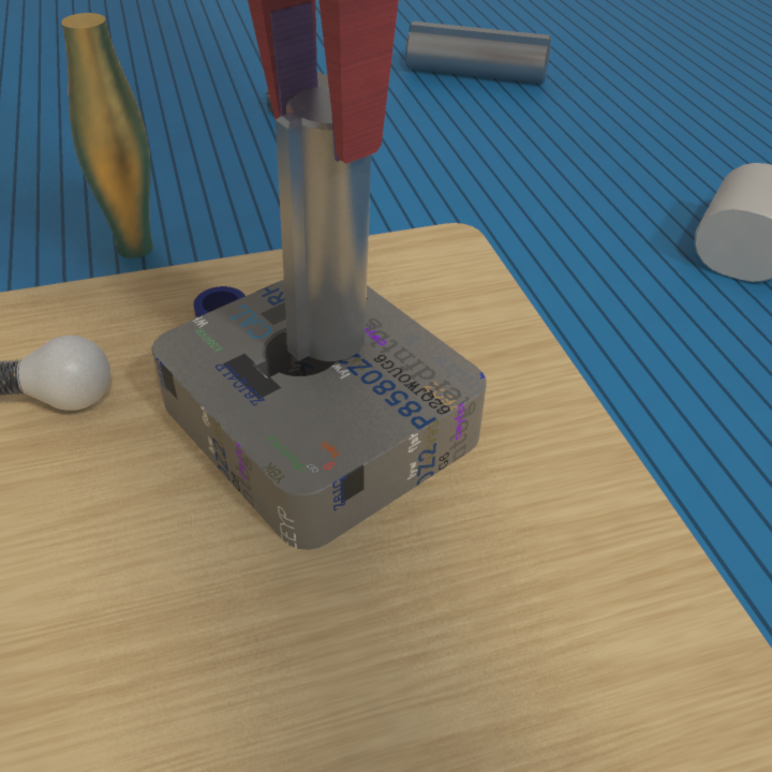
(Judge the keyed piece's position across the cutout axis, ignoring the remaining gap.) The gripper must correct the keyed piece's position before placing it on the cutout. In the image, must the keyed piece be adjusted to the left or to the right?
To the left

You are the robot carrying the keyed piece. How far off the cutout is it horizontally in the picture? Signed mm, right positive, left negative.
+9.6 mm

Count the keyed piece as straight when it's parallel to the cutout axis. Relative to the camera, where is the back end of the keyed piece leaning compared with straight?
Toward the camera

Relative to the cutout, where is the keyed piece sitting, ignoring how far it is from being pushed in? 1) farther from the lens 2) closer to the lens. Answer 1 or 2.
1

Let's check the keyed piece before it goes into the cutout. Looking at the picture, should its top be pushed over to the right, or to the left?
Left

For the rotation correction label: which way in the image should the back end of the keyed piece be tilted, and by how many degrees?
Left, 1.5°

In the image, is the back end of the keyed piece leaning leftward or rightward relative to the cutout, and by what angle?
Rightward, 1.5°
